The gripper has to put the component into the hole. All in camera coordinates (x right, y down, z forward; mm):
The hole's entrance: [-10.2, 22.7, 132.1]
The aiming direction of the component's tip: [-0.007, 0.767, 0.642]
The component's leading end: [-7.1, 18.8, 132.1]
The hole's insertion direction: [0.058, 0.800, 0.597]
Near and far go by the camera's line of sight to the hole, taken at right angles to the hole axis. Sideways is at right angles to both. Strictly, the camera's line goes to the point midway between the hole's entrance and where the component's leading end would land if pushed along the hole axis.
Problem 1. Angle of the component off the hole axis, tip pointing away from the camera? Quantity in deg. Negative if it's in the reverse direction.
4
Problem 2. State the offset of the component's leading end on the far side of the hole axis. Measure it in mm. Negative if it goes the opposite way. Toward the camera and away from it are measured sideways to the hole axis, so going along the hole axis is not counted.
1.8
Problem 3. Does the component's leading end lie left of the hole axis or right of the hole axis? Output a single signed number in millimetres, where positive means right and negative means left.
3.6
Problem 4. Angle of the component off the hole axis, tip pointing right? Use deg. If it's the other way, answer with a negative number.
-3
